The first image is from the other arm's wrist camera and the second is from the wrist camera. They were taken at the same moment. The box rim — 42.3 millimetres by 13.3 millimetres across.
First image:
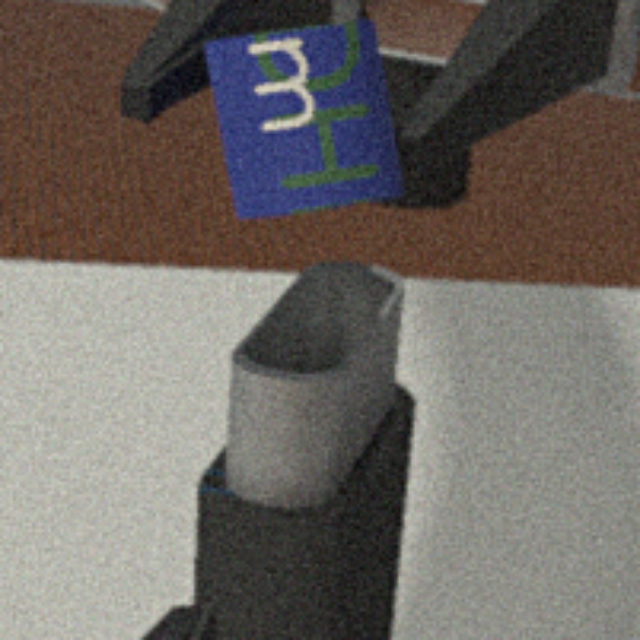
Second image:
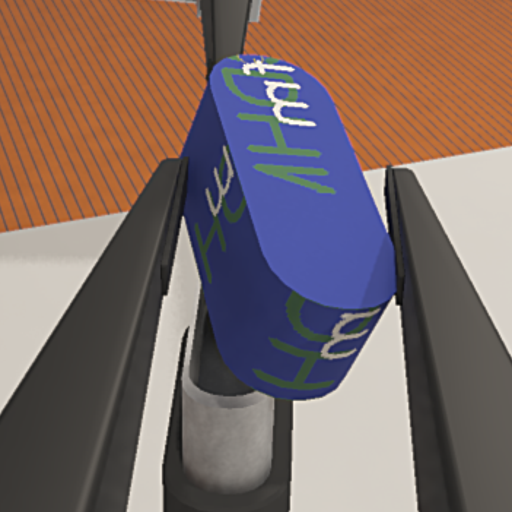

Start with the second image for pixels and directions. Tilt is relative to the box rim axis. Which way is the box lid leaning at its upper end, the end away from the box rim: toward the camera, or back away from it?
Toward the camera

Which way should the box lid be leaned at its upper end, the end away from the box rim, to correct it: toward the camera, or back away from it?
Back away from it

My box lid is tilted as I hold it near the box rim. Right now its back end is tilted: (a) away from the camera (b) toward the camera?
b

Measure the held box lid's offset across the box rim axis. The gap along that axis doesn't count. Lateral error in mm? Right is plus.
3.1 mm

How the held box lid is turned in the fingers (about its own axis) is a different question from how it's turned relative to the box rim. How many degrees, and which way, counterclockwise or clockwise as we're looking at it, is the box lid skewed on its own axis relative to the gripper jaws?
17 degrees counterclockwise

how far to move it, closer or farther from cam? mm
farther, 4.7 mm

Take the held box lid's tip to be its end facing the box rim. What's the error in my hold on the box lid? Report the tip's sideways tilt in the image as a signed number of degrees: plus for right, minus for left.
-17°

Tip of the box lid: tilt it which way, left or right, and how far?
17° to the right

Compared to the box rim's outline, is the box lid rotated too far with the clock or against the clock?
against
